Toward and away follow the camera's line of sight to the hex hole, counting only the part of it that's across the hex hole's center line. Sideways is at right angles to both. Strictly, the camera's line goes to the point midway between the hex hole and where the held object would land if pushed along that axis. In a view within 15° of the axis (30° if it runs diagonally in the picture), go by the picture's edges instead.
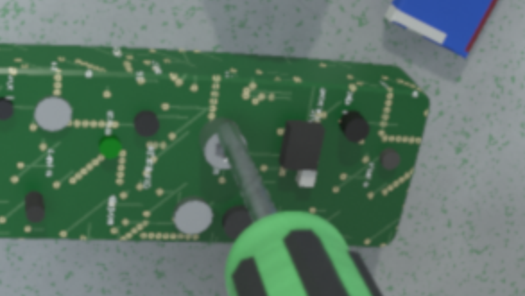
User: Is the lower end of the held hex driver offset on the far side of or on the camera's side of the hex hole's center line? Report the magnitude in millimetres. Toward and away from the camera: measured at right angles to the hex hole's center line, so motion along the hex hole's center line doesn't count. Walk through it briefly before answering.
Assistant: Leading end at (226, 131), hex hole at (225, 149)
Gap along the axis ≈ 7.6 mm
Pushed straight in, it lands at (217, 113)
Its miss has a component of 36.6 px towards the camera
Scale that way ≈ 4.67 px/mm
Offset = 36.6 / 4.67 = 7.8 mm
=> Camera's side, 7.8 mm

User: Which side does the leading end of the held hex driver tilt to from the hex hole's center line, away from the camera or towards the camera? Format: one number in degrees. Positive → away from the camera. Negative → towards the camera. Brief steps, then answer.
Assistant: If it were straight, the held hex driver would be seen about 30° from end-on
It's seen about 21° from end-on
Its rear end leans 30 - 21 = 9° towards the camera, so its leading end points away from the camera
=> 9

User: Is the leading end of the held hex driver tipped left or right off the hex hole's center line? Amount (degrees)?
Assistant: Right, 1°

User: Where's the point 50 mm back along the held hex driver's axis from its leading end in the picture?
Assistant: (281, 255)

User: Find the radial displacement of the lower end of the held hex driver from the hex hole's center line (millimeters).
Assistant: 8.0 mm
